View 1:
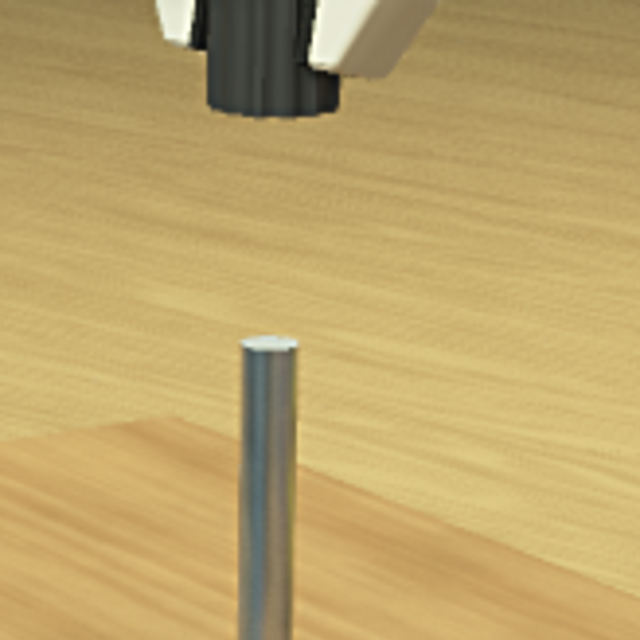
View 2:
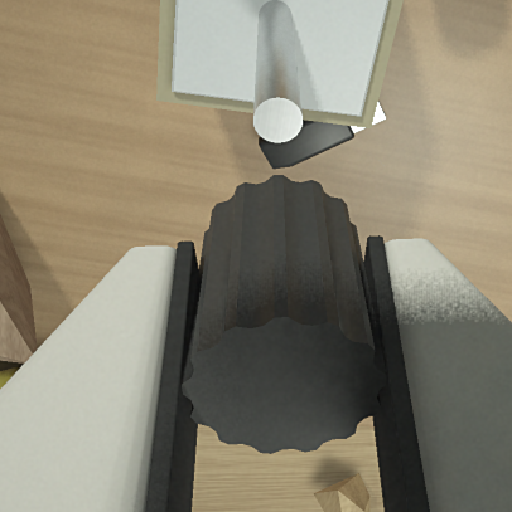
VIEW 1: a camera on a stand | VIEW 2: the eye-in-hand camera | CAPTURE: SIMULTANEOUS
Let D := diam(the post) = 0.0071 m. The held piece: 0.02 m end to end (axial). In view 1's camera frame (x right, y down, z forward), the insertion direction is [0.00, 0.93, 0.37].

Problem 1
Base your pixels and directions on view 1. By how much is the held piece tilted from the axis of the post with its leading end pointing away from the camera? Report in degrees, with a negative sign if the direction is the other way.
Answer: 0
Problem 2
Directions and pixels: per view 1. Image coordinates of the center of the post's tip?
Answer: [269, 343]
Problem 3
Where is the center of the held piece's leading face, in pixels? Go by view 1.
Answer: [273, 106]
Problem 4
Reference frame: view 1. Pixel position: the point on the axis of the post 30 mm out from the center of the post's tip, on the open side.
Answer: [273, 95]
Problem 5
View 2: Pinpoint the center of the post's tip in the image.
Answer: [278, 120]
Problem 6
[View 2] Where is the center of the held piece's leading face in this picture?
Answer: [281, 240]
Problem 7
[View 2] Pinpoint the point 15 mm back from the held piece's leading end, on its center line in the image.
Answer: [284, 347]
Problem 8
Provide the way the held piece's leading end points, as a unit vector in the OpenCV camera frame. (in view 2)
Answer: [-0.05, -0.55, 0.83]
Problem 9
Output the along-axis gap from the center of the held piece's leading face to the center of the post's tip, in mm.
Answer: 29 mm
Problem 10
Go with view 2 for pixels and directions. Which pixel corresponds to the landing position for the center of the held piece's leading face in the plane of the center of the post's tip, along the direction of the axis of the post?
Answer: [278, 120]
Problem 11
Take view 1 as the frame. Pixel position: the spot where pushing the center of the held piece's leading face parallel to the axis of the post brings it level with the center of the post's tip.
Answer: [269, 343]
